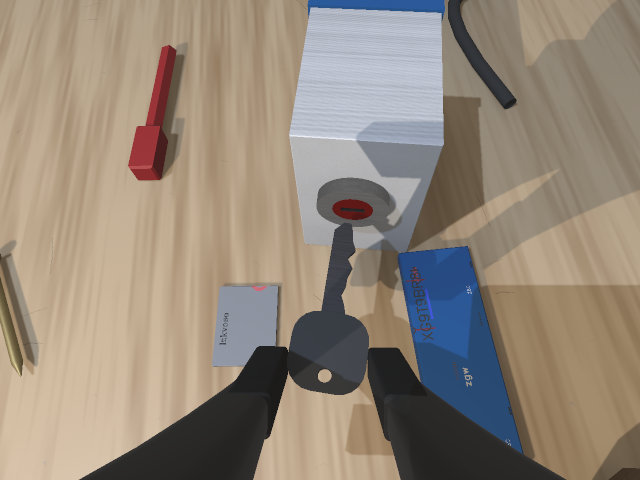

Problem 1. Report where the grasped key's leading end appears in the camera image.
x=347, y=224
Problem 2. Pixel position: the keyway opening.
x=352, y=209
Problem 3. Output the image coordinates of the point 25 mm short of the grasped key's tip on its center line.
x=336, y=296
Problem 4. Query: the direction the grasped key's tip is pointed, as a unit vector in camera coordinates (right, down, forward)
[0.16, -0.90, 0.40]
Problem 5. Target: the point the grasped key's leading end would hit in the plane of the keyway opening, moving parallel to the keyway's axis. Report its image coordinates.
x=349, y=205
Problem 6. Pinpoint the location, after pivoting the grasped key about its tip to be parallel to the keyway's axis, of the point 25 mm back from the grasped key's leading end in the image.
x=341, y=296
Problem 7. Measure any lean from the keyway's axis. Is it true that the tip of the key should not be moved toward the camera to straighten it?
Yes
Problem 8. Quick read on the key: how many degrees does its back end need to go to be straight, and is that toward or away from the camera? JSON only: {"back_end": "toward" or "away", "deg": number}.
{"back_end": "toward", "deg": 2}
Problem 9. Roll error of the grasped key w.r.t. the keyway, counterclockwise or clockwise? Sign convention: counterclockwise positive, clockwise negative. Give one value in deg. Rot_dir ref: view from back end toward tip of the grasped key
0
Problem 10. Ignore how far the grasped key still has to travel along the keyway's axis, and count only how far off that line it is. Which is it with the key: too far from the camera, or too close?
Too close to the camera, 2.5 mm.
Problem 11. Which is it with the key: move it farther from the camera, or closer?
Move it farther from the camera, 2.5 mm.
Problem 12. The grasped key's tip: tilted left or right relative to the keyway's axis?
right
